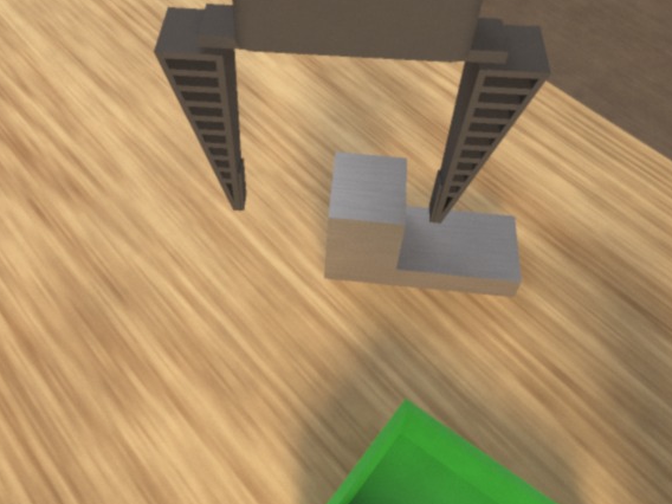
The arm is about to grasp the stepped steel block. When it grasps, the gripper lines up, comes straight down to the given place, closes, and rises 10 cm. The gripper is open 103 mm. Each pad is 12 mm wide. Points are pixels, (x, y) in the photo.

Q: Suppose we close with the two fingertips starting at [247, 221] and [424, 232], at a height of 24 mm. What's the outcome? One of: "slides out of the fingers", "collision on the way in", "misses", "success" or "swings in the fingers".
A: success
